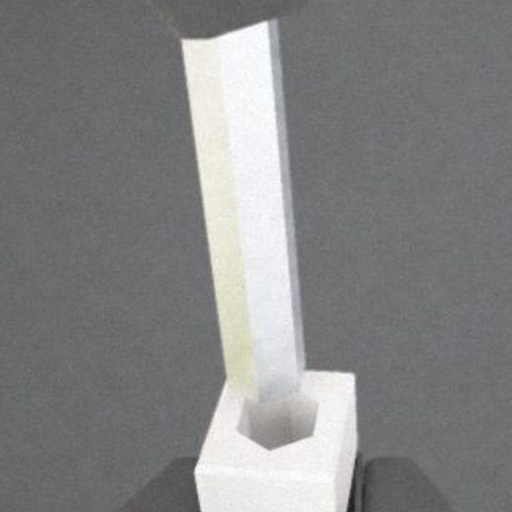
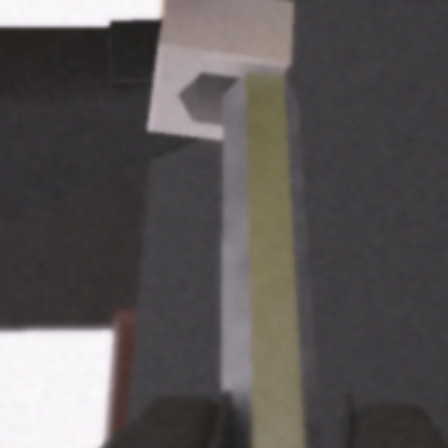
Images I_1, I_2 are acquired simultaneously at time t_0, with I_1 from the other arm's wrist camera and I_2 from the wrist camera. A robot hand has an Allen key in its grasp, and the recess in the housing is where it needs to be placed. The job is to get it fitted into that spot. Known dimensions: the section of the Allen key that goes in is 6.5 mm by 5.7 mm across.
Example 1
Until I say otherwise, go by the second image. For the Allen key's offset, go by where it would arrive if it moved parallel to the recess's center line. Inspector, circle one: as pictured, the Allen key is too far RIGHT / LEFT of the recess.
Right
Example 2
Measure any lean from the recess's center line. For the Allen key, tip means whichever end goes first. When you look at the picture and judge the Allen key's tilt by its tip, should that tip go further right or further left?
The tip should go further right.
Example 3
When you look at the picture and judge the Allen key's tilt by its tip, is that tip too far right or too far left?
The tip is too far left.
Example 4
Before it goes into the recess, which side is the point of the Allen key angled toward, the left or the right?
It's angled toward the left.
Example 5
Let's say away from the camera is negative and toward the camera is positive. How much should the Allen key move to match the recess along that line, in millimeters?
-1.3 mm
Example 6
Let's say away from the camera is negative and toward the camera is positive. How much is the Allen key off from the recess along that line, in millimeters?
+1.3 mm
